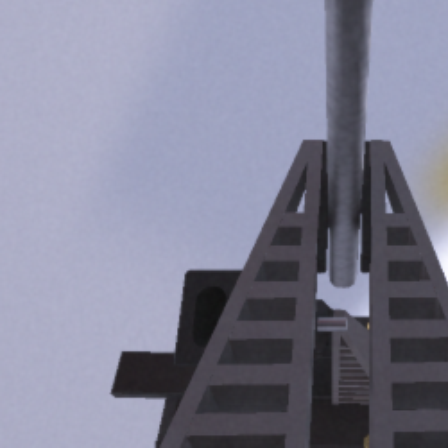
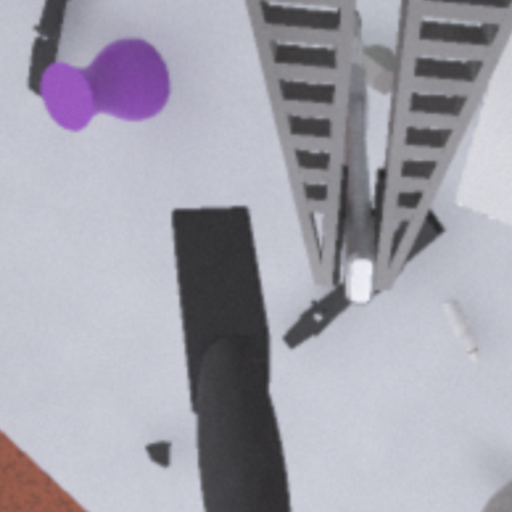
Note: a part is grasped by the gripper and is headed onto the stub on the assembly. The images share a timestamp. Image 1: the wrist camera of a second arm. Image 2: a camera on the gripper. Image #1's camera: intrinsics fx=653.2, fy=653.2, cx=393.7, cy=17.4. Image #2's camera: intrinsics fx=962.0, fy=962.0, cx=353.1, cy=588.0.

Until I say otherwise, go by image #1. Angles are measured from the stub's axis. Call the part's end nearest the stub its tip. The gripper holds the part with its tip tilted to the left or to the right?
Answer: The tip is tilted to the left.
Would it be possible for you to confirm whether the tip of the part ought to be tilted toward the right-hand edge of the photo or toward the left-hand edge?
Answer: It ought to be tilted toward the right-hand edge.
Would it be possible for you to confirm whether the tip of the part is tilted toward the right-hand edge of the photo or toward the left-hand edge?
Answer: It is tilted toward the left-hand edge.
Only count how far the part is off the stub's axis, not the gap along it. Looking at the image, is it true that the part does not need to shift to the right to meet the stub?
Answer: No
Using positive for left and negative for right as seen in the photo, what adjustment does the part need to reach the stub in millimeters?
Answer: -20.9 mm
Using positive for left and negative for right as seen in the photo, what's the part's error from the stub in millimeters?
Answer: +20.9 mm
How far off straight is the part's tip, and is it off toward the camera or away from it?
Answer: 15°, toward the camera
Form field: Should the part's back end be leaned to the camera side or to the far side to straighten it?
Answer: The back end should be leaned 15° to the camera side.
